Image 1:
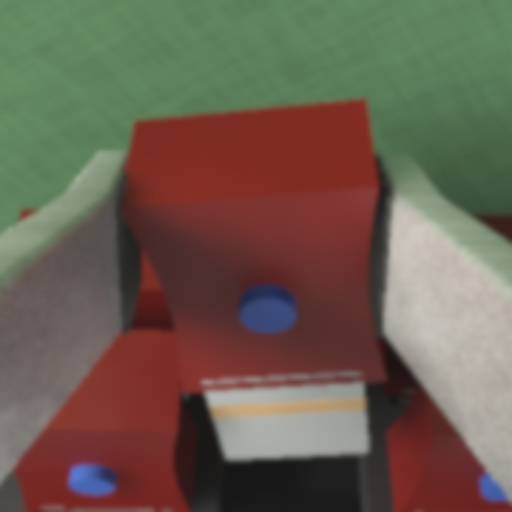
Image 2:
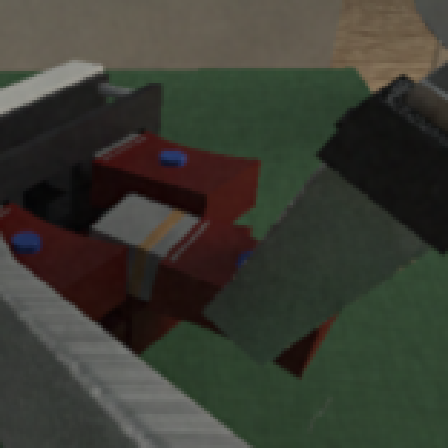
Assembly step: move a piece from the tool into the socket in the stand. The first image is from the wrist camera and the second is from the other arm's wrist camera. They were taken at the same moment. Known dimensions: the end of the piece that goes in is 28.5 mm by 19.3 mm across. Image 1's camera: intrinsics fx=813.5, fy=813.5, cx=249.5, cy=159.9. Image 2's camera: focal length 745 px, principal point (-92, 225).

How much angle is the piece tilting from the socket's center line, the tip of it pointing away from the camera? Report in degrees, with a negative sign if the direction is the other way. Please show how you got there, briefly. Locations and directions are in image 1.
Tip at (296, 415)
50 mm back along its center line: (267, 258)
If it were straight, that would be at (310, 290)
The difference has a component of 29.6 px further from the camera
At about 5.18 px/mm, that's 29.6 / 5.18 = 5.7 mm
Its tail end leans asin(5.7 / 50) = 7° that way, so its tip points nearer to the camera
Answer: -7

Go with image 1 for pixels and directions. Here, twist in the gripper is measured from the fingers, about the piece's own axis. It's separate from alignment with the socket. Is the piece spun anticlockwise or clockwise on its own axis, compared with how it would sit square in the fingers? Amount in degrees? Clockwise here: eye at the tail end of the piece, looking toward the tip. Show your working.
Across its tip, its midline runs from (232, 418) to (361, 411)
Square in the fingers, that would run from (232, 419) to (361, 411)
So it's rolled about 1° clockwise
Answer: clockwise, 1°

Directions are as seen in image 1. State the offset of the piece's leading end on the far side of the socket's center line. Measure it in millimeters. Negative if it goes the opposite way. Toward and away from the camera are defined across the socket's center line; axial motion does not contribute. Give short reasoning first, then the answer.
Image 1: tip at (296, 415), socket at (292, 472)
Image 2: tip at (106, 232), socket at (53, 204)
Let g be the gap along the axis, d the offset away from image 1's camera, and s the offset to the right in image 1
s ≈ -0.6 mm
In image 1 it looks 11.2 mm out along the axis: 0.33 g + 0.94 d = 11.2
In image 2 it looks 20.8 mm out along the axis: 0.82 g + 0.25 d - 0.51 s = 20.8
Solving: g = 23.9 mm, d = 3.5 mm
Answer: 3.5

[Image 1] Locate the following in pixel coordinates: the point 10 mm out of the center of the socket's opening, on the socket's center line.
(294, 456)

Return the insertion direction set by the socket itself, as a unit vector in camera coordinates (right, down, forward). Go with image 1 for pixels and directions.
[0.00, 0.64, 0.77]

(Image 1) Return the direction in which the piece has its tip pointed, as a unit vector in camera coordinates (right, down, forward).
[0.14, 0.74, 0.66]

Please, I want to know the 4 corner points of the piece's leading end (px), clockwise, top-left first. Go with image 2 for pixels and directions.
(90, 227), (128, 195), (121, 236), (84, 270)

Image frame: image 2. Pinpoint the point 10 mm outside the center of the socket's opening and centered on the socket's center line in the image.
(75, 212)

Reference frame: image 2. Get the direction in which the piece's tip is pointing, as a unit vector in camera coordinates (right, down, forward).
[-0.76, -0.36, 0.55]

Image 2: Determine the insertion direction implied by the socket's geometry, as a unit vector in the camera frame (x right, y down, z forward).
[-0.65, -0.30, 0.70]

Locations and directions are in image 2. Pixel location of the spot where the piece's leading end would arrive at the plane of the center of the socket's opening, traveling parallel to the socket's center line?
(54, 212)

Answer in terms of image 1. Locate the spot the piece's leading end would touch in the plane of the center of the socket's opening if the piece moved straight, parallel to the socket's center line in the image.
(291, 456)
